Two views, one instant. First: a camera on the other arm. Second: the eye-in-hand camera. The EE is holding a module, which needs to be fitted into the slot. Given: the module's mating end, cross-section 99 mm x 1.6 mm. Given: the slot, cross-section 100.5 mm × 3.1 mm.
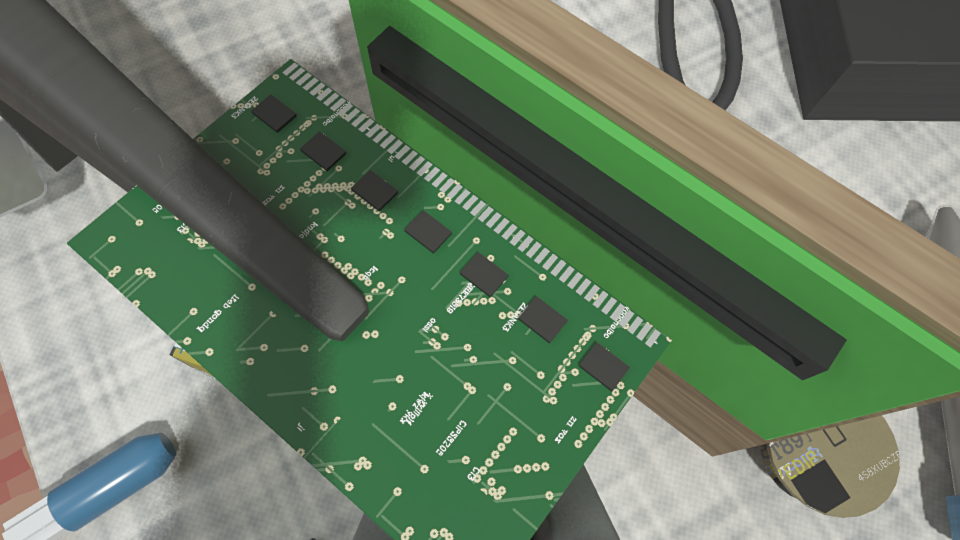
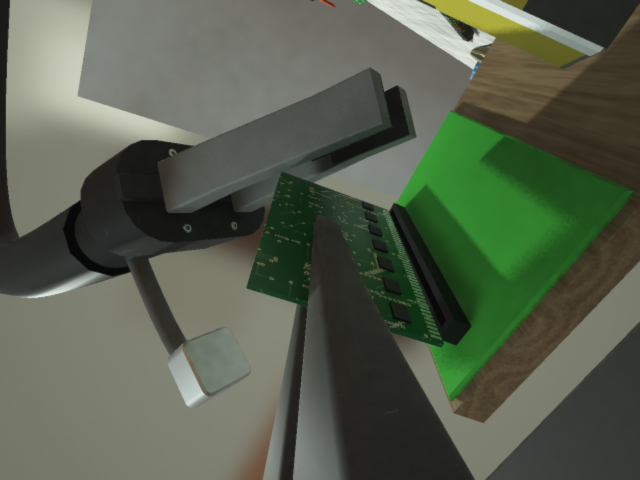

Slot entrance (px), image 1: [572, 204]
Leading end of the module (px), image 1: [467, 190]
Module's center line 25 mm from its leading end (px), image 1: [384, 276]
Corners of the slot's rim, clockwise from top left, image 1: [383, 66], [798, 359], [789, 362], [385, 75]
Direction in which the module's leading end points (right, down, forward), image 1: [0.63, -0.70, 0.34]
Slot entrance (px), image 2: [410, 252]
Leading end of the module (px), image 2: [407, 259]
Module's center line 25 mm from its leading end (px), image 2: [350, 239]
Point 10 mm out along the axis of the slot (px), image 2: [391, 244]
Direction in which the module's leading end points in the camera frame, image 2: [0.93, 0.31, 0.17]
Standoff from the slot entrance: 9.0 mm
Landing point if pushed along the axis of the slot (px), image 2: [426, 267]
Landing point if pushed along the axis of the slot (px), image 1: [494, 160]
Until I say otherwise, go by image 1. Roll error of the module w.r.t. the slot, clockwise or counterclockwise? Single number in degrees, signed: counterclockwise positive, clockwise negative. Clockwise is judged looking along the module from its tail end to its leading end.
-1
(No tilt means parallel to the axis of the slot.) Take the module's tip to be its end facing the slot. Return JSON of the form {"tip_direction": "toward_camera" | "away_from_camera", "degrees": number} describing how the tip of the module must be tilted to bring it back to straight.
{"tip_direction": "toward_camera", "degrees": 4}
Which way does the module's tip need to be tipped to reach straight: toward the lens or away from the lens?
Toward the lens, by 4°.
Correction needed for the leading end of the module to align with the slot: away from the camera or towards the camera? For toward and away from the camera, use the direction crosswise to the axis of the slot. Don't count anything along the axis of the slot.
Towards
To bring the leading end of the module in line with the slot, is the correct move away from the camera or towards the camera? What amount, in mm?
8.7 mm towards
